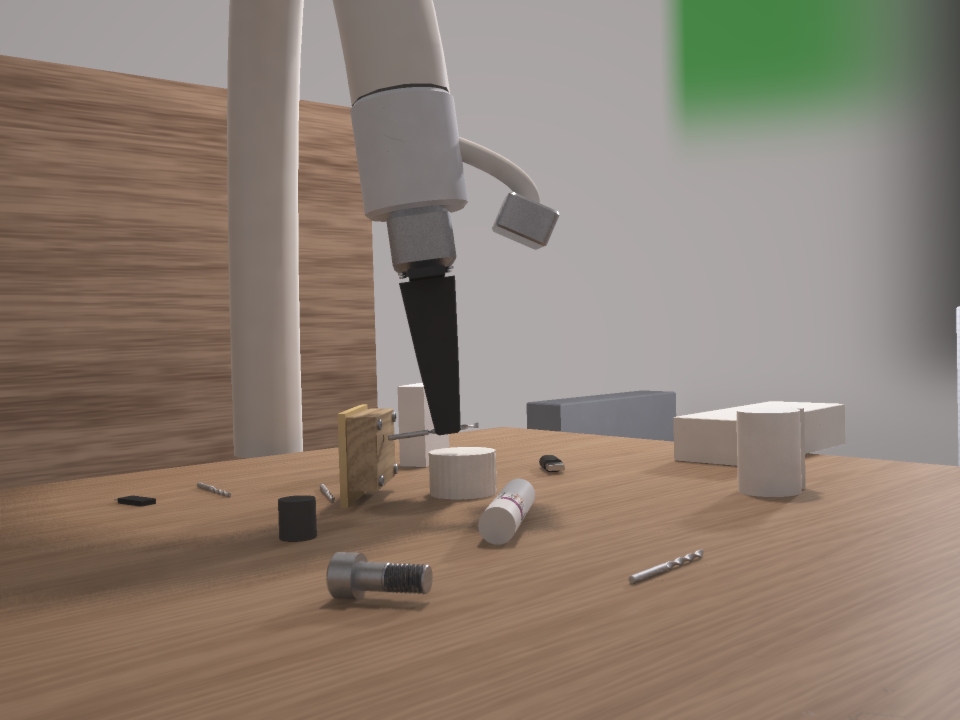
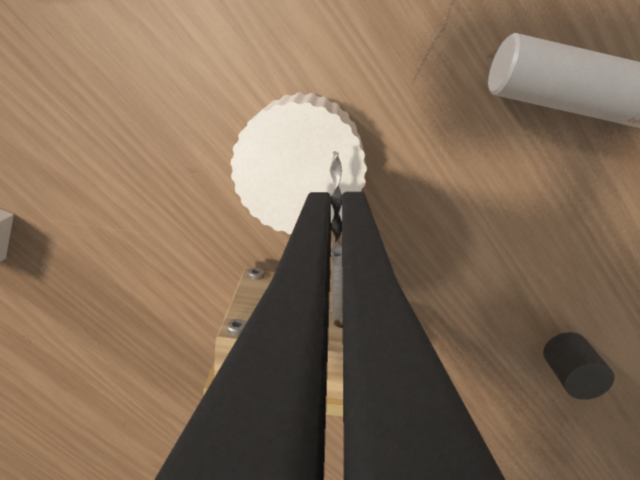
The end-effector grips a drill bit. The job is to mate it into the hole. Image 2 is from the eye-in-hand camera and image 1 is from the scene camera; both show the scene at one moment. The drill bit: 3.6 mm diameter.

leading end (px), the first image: (388, 438)
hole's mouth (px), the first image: (383, 438)
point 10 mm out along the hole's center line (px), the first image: (398, 438)
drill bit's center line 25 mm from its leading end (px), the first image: (426, 432)
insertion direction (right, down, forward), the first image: [-1.00, 0.03, 0.09]
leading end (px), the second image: (337, 316)
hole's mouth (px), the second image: (340, 323)
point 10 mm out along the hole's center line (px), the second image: (344, 299)
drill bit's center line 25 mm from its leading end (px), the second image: (336, 255)
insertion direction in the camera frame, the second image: [-0.13, 0.90, 0.42]
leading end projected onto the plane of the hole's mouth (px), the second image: (336, 323)
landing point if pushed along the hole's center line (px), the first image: (383, 438)
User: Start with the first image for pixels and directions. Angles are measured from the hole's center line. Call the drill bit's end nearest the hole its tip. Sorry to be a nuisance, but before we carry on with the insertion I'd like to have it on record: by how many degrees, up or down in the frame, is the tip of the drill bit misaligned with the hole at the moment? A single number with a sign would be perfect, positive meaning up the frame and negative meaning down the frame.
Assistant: -7°
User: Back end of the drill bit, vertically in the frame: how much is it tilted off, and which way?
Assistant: 7°, up
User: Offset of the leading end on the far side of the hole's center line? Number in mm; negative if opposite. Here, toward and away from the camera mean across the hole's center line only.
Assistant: 1.4
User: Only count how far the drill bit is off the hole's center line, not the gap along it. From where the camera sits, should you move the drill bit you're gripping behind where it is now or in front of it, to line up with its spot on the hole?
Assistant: In front
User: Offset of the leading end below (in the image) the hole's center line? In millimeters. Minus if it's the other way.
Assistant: -0.2
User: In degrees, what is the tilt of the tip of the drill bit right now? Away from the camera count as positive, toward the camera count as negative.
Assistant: -8°
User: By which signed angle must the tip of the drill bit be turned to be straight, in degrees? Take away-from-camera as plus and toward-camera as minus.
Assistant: +8°
